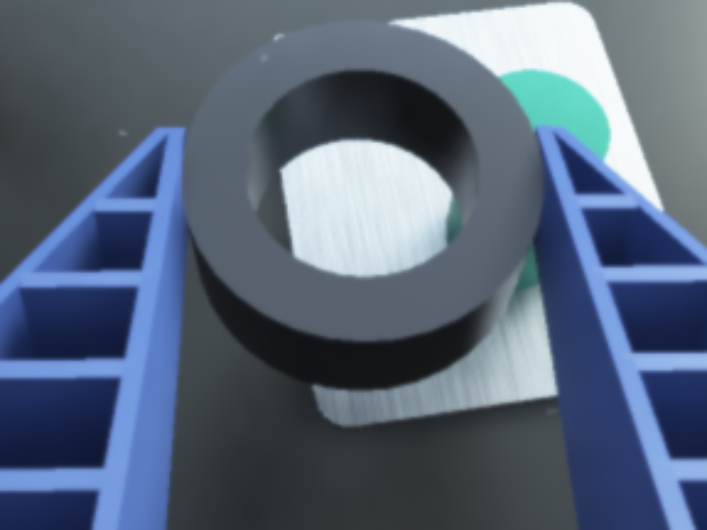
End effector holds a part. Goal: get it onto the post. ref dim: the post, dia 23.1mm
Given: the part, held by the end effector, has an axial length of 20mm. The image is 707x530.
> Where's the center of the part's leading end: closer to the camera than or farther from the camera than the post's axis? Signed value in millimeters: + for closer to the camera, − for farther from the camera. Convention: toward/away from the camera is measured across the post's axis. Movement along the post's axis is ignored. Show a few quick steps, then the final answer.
Lower end at [358, 231], post at [539, 126]
Gap along the axis ≈ 4.7 mm
Pushed straight on, it lands at [357, 246]
Its miss has a component of 154.6 px closer to the camera
Scale that way ≈ 5.54 px/mm
Offset = 154.6 / 5.54 = 27.9 mm
Final answer: 27.9
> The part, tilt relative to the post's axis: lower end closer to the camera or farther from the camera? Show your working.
If it were straight, the part would be seen about 28° from end-on
It's seen about 25° from end-on
Its back end leans 28 - 25 = 3° closer to the camera, so its lower end points farther from the camera
Final answer: Farther
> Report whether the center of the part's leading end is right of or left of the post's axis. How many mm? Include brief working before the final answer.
Lower end at [358, 231], post at [539, 126]
Gap along the axis ≈ 4.7 mm
Pushed straight on, it lands at [357, 246]
Its miss has a component of 153.8 px left
Scale that way ≈ 6.51 px/mm
Offset = 153.8 / 6.51 = 23.6 mm
Final answer: Left, 23.6 mm
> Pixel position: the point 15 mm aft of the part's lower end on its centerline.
[361, 183]
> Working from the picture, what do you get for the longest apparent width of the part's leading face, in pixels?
326 px
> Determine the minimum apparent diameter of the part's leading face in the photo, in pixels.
295 px
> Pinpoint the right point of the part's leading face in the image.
[519, 267]
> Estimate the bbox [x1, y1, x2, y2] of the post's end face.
[467, 69, 610, 189]
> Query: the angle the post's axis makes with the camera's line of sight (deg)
35°
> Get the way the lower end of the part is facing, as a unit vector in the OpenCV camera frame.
[-0.02, 0.53, 0.84]
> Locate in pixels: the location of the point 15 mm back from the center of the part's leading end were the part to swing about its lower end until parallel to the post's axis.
[362, 179]
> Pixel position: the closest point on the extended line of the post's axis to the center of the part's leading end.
[544, 110]
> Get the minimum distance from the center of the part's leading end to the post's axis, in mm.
36.6 mm
